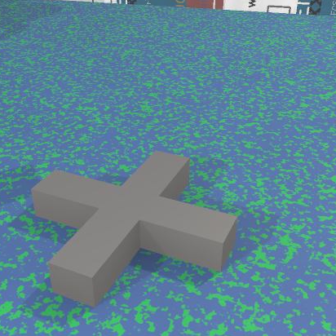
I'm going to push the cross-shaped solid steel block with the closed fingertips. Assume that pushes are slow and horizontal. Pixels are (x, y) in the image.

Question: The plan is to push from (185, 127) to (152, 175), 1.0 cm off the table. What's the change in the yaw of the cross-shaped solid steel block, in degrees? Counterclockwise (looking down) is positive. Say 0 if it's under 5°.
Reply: 0
